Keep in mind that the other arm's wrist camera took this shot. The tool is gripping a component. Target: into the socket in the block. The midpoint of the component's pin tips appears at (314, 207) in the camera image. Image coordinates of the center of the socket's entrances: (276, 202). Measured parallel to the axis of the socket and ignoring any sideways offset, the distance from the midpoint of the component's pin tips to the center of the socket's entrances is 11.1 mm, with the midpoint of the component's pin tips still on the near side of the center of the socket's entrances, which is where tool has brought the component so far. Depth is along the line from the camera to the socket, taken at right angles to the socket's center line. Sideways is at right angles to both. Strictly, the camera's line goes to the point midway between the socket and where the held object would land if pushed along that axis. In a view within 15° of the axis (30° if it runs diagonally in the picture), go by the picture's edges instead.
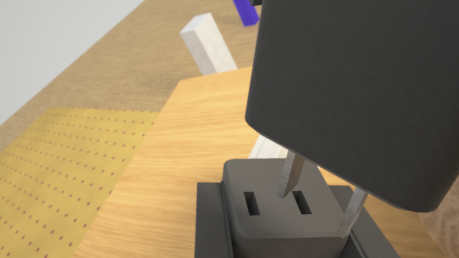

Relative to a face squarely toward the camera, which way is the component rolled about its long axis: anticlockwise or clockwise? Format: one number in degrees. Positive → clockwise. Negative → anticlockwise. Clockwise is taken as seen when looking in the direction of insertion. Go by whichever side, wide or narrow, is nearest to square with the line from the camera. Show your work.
Across its tip, its midline runs from (284, 188) to (349, 230)
Square to the camera, that would run from (280, 192) to (352, 224)
So it's rolled about 13° clockwise
=> +13
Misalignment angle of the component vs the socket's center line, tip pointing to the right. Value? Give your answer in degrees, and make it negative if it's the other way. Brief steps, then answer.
Tip at (314, 207)
30 mm back along its center line: (361, 78)
If it were straight, that would be at (358, 78)
The difference has a component of 3.0 px to the right
At about 7.19 px/mm, that's 3.0 / 7.19 = 0.4 mm
Its tail end leans asin(0.4 / 30) = 1° that way, so its tip points to the left
=> -1
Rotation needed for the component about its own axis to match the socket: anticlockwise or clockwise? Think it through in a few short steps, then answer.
Across its tip, its midline runs from (284, 188) to (349, 230)
Matched to the socket, that would run from (280, 208) to (348, 207)
So it's rolled about 48° clockwise
=> anticlockwise
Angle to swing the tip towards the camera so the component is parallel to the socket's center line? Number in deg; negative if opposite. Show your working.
If it were straight, the component would be seen about 45° from end-on
It's seen about 45° from end-on
Its tail end leans 45 - 45 = 0°
=> 0
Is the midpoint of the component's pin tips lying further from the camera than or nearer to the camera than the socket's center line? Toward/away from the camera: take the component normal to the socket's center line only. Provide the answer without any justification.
nearer
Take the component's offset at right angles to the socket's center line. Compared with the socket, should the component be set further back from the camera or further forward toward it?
Further back
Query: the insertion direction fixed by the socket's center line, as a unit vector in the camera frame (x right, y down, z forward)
[-0.01, 0.86, 0.52]
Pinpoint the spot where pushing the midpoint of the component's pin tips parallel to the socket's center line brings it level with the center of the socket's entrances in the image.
(303, 241)
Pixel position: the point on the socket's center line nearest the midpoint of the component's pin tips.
(284, 170)
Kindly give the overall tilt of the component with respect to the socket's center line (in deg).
1 deg
